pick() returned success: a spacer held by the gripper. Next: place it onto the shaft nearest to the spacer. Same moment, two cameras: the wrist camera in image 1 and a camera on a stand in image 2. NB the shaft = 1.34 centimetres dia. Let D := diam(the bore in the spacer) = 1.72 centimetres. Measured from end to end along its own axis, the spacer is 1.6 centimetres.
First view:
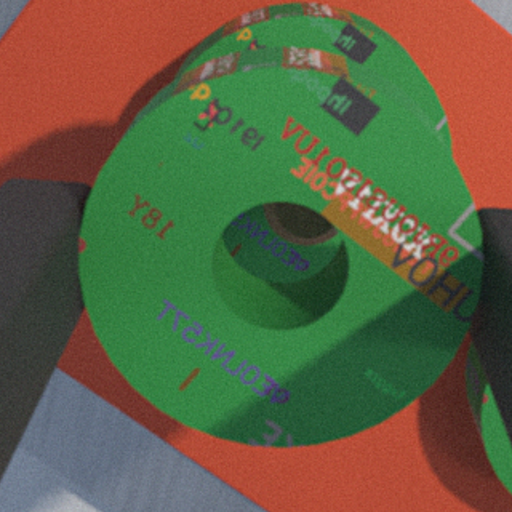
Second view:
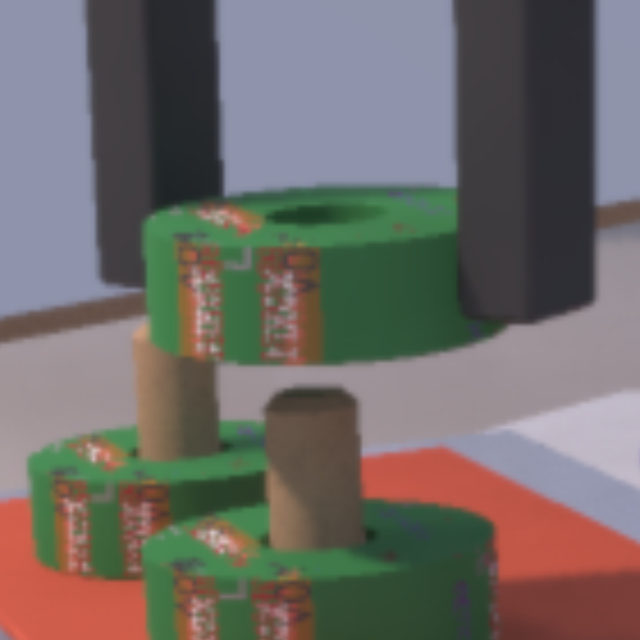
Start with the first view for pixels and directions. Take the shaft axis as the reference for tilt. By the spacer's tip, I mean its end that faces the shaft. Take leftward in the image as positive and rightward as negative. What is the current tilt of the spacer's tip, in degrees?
-2°
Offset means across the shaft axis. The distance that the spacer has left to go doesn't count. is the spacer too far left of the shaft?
yes
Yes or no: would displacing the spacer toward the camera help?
No
